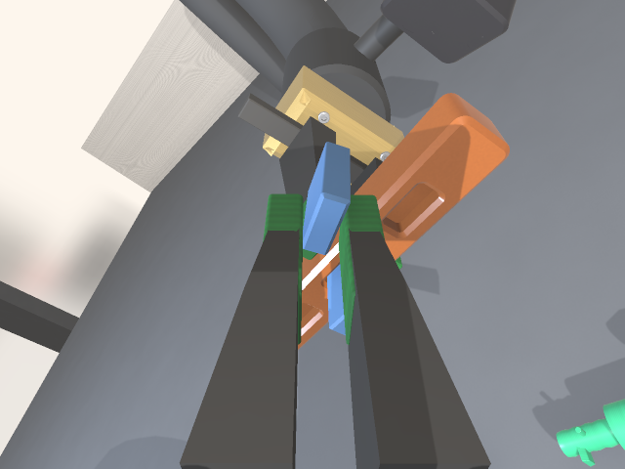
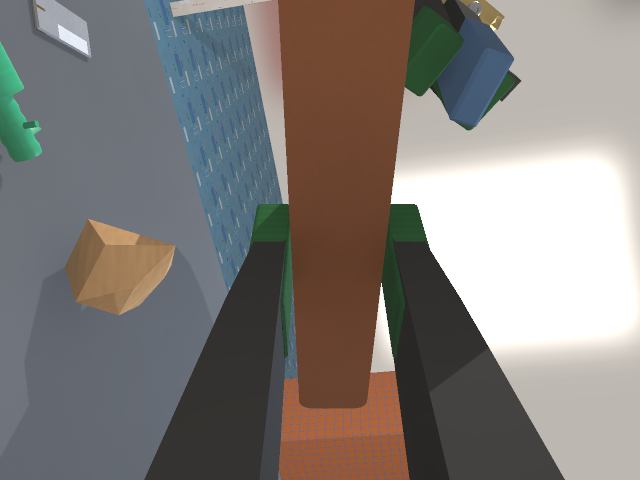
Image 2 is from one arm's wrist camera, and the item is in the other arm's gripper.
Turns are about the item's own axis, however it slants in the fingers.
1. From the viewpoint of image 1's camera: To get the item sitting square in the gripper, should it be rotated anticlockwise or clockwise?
Anticlockwise
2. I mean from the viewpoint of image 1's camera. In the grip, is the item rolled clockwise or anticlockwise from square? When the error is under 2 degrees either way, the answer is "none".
Clockwise
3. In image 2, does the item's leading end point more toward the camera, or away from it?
Toward
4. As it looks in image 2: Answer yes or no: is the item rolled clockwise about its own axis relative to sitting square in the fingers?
No
